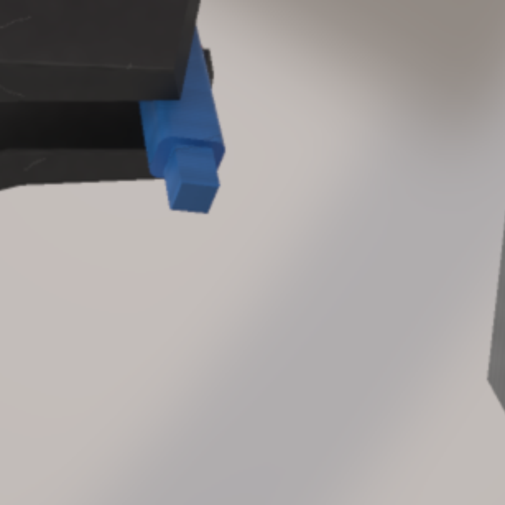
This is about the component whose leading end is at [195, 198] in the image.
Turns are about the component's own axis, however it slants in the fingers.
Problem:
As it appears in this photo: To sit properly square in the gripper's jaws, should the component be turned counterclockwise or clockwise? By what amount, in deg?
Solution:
counterclockwise, 25 deg
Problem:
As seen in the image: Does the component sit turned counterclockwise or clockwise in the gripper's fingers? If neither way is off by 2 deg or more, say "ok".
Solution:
clockwise
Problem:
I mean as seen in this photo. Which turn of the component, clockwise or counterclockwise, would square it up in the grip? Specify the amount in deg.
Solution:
counterclockwise, 25 deg
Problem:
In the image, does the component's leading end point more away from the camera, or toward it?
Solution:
toward
